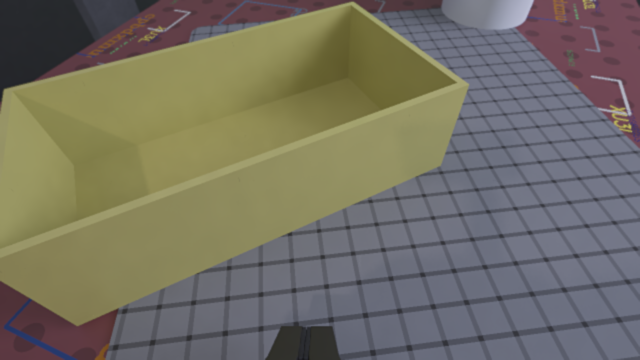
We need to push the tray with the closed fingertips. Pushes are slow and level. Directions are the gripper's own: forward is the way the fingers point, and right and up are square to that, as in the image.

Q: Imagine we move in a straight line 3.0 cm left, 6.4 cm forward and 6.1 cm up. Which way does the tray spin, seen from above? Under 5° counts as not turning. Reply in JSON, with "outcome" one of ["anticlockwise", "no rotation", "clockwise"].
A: {"outcome": "no rotation"}
